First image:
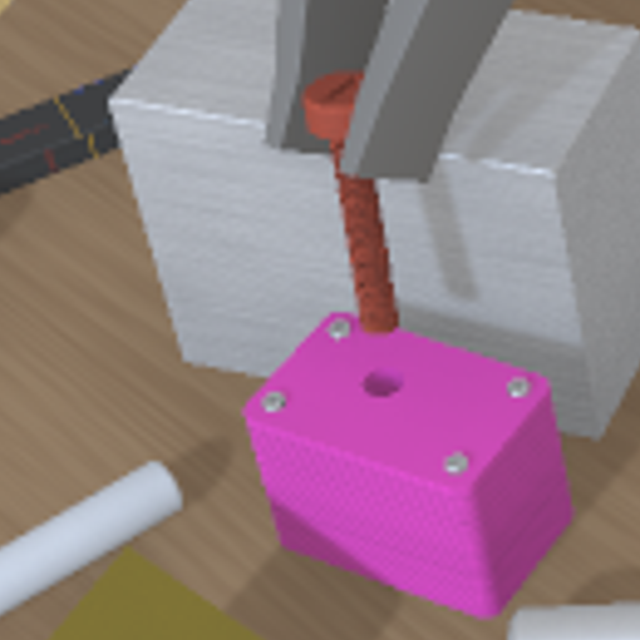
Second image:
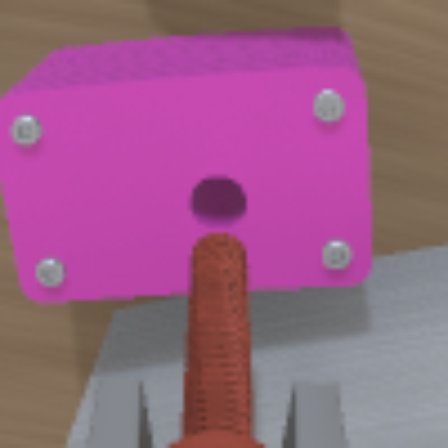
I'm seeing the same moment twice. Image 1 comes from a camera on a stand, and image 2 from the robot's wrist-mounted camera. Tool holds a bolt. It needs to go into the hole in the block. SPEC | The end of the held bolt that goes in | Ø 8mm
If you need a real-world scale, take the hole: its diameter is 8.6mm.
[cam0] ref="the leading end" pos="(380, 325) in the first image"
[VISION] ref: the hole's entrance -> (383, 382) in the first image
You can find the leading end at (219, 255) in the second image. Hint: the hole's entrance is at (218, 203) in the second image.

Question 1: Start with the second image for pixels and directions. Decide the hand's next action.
Swing the bolt's rear end 5° to the left and 7° nearer to the camera, pivoting on its leading end. Move the bolt 2 mm to the left and 3 mm nearer to the camera. Then slide it straight in.
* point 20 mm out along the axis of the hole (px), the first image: (366, 311)
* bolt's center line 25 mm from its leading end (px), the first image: (363, 223)
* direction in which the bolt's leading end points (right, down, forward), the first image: [0.02, 0.85, 0.52]
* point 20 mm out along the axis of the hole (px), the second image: (208, 251)
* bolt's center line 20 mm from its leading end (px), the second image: (218, 332)
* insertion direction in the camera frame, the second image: [0.10, -0.57, 0.82]
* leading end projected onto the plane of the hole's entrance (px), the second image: (224, 224)
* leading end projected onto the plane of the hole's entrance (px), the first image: (390, 370)
